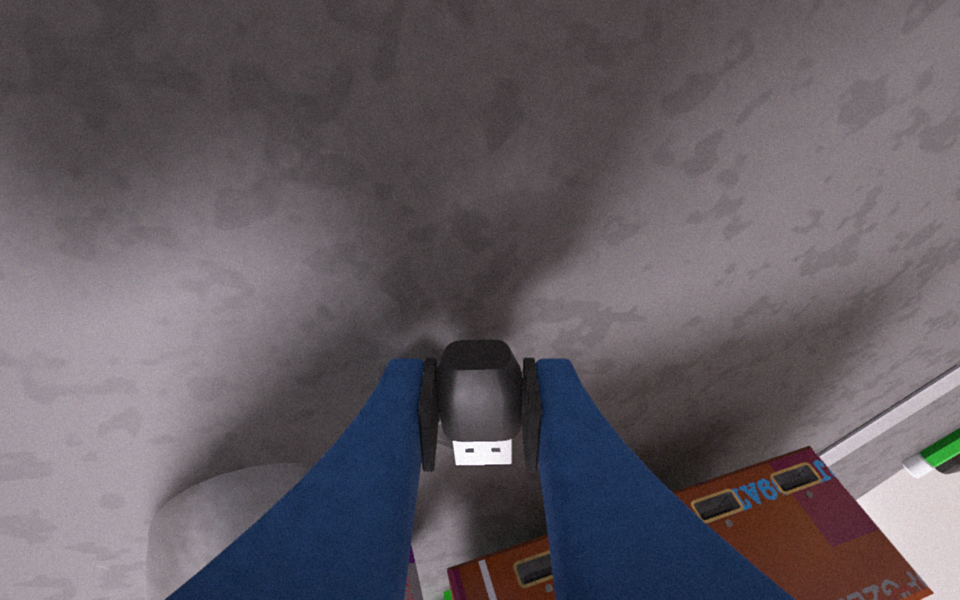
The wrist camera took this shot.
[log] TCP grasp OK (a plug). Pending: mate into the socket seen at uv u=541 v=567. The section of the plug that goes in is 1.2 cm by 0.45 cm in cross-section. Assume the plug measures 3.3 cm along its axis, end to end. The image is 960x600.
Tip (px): (483, 455)
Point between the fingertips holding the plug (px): (480, 385)
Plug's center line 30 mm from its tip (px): (477, 363)
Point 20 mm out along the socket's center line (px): (546, 539)
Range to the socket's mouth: 16.1 cm
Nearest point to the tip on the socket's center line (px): (557, 483)
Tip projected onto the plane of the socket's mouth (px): (485, 543)
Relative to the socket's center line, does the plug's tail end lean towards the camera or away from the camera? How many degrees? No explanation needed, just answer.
Away, 2 degrees
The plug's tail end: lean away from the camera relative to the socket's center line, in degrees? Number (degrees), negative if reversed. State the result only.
2
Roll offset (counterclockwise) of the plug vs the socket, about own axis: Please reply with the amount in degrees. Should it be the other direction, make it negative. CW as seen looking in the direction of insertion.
-18
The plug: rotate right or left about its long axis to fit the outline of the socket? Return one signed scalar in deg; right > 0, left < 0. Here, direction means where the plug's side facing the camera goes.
18
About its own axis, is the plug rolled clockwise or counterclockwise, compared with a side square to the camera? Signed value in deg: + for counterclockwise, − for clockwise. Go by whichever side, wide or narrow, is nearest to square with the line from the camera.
-3
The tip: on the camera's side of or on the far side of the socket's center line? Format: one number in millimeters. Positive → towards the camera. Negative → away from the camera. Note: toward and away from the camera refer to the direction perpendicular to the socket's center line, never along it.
-4.4
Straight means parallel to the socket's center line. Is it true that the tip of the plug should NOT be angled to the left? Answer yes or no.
no
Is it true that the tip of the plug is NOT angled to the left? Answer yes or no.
yes
